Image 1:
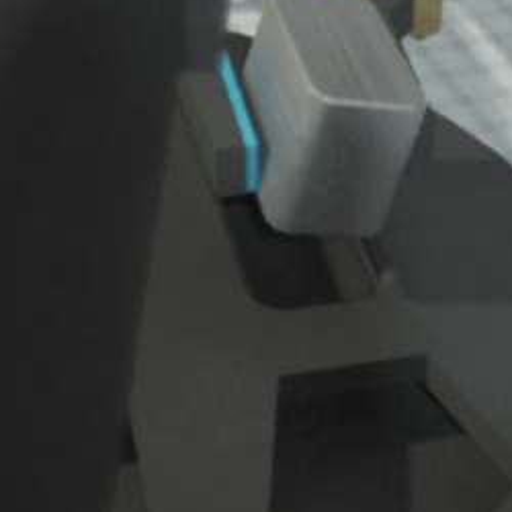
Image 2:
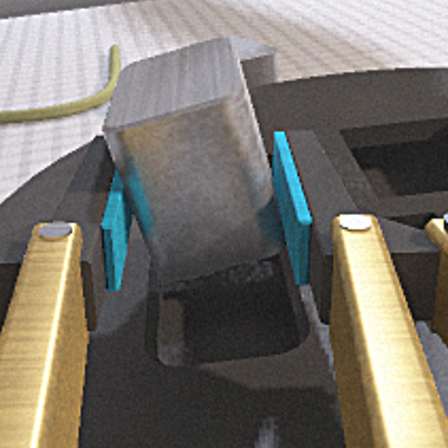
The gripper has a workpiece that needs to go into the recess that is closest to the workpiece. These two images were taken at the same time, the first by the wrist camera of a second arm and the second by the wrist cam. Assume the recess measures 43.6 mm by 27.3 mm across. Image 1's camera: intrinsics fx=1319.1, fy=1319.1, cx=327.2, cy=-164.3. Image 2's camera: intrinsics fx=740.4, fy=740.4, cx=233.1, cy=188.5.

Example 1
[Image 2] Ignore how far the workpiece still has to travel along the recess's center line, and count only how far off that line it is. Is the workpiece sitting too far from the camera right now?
Yes
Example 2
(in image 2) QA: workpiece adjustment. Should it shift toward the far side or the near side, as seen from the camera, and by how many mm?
Near side, 2 mm
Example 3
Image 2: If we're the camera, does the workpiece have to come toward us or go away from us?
toward us
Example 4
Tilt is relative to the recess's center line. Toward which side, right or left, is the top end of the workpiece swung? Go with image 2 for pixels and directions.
left
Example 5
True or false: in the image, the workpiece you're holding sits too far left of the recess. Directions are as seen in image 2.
False
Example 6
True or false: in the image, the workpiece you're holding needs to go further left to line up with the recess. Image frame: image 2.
True
